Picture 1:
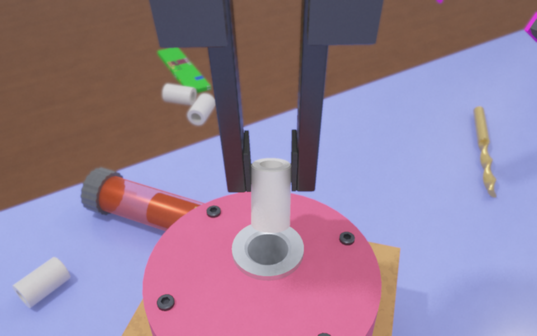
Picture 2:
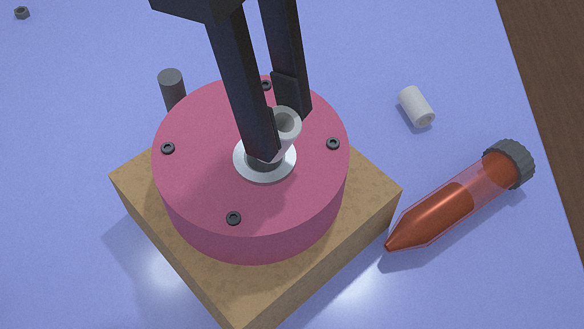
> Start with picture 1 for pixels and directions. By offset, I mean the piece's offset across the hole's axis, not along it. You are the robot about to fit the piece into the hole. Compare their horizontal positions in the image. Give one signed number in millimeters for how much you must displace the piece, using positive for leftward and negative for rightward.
+1.2 mm
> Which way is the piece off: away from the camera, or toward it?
away
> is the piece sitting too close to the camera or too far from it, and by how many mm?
too far from the camera, 3.0 mm
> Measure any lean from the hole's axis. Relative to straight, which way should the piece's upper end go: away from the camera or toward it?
Its upper end should go toward the camera.
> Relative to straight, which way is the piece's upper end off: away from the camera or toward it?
Its upper end is off away from the camera.
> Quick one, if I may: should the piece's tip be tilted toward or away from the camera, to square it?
Away
